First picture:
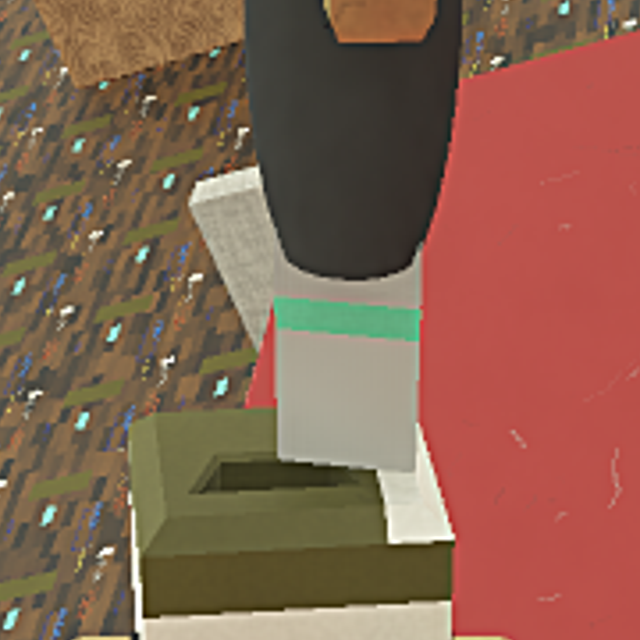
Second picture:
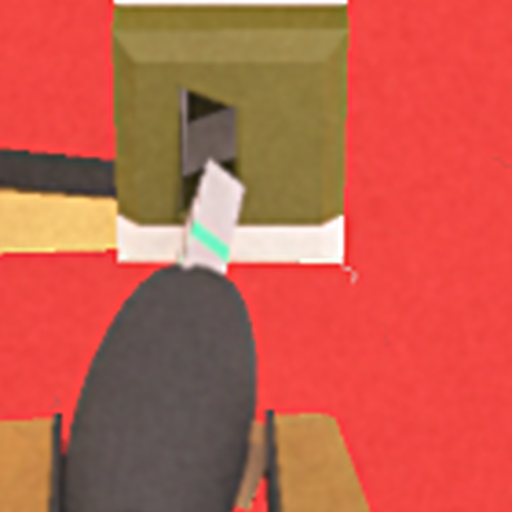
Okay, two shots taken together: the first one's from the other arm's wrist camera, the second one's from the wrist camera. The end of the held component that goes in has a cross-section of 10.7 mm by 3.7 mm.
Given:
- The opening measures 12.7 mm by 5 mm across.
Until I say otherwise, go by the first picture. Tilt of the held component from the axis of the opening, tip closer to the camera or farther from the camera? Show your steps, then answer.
Tip at (350, 453)
30 mm back along its center line: (352, 93)
If it were straight, that would be at (355, 78)
The difference has a component of 13.3 px closer to the camera
At about 5.18 px/mm, that's 13.3 / 5.18 = 2.6 mm
Its tail end leans asin(2.6 / 30) = 5° that way, so its tip points farther from the camera
Answer: Farther

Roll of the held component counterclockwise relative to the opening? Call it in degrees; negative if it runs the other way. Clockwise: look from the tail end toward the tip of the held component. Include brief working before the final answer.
Across its tip, its midline runs from (288, 447) to (413, 460)
Matched to the opening, that would run from (287, 458) to (413, 449)
So it's rolled about 17° clockwise
Answer: -17

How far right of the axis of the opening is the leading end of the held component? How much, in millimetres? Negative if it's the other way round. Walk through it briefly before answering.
Tip at (350, 453), opening at (278, 469)
Gap along the axis ≈ 0.8 mm
Pushed straight in, it lands at (350, 463)
Its miss has a component of 72.8 px right
Scale that way ≈ 13.04 px/mm
Offset = 72.8 / 13.04 = 5.6 mm
Answer: 5.6

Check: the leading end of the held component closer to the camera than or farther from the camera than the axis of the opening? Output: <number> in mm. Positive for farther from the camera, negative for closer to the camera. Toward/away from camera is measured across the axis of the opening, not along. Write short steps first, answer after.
The first picture: tip at (350, 453), opening at (278, 469)
The second picture: tip at (212, 213), opening at (207, 153)
Let g be the gap along the axis, d the offset away from the first picture's camera, and s the offset to the right in the first picture
s ≈ 5.6 mm
In the first picture it looks 1.2 mm out along the axis: 0.87 g + 0.49 d - 0.01 s = 1.2
In the second picture it looks 0.8 mm across the axis (right is positive): 1.0 d - 0.05 s = 0.8
Solving: g = 0.8 mm, d = 1.1 mm
Answer: 1.1
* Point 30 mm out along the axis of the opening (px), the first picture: (275, 95)
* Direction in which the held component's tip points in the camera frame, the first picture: [0.01, 0.79, 0.61]
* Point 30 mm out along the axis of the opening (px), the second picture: (196, 331)
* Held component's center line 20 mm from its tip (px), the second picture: (186, 327)
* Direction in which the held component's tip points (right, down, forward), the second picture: [0.15, -0.56, 0.82]
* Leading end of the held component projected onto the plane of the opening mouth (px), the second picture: (212, 209)

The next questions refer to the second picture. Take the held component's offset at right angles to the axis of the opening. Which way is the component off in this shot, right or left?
It's off to the right.
